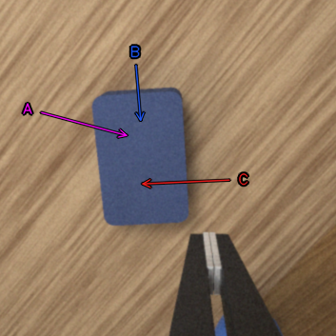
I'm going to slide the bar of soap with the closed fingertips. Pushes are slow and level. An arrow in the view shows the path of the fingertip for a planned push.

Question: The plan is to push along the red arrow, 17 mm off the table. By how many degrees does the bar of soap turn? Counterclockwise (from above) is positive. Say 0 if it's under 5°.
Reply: -30

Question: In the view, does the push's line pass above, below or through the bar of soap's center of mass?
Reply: Below it

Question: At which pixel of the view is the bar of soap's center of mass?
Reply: (143, 155)

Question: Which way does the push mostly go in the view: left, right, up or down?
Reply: left

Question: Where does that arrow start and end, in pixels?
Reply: From (229, 180) to (142, 183)
